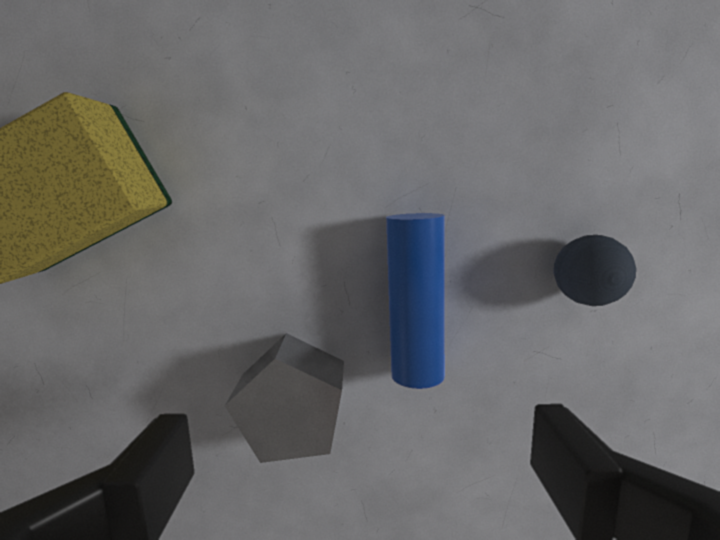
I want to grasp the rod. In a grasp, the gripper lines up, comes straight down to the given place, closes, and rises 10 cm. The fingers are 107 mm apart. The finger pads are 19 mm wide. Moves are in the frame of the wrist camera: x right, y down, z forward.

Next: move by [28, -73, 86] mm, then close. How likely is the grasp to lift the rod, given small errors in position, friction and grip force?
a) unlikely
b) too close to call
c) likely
b

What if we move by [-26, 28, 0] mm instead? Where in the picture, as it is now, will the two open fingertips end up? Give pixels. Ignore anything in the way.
[108, 534] and [448, 524]

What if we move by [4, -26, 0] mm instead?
[203, 360] and [542, 352]

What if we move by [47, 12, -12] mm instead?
[340, 505] and [714, 495]
